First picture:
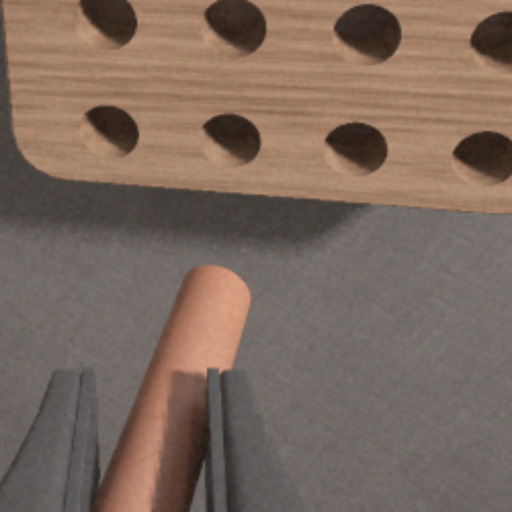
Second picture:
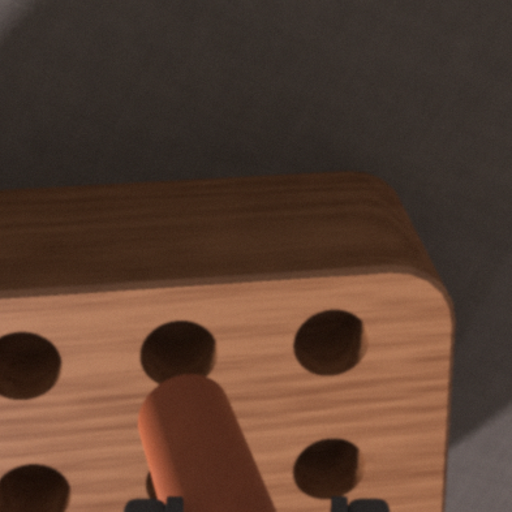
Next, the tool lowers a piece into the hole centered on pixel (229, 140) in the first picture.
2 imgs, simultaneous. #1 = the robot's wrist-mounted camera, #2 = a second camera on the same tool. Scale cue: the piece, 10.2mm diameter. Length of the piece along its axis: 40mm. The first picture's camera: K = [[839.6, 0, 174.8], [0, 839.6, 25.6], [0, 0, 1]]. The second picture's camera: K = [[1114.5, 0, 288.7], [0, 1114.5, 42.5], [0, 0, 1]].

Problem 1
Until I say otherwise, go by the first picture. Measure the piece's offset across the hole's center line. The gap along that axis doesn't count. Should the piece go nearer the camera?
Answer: Yes

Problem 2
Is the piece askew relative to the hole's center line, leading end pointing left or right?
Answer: right

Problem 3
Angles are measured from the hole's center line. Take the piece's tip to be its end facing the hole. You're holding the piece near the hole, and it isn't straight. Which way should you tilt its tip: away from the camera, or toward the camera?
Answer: away

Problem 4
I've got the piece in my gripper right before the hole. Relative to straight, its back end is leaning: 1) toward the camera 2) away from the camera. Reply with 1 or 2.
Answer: 2
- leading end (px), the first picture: x=215, y=292
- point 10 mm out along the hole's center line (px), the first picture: x=225, y=173
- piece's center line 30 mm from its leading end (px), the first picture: x=151, y=477
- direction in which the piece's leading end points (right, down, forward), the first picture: [0.28, -0.43, 0.86]
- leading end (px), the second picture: x=184, y=416
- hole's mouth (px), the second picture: x=179, y=354
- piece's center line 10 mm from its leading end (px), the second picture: x=203, y=471
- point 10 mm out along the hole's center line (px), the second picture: x=182, y=399
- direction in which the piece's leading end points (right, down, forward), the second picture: [-0.28, -0.25, 0.93]
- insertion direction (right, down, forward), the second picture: [-0.13, -0.31, 0.94]
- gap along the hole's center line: 26 mm
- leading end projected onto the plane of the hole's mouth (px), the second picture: x=175, y=291
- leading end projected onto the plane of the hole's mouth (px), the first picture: x=229, y=189
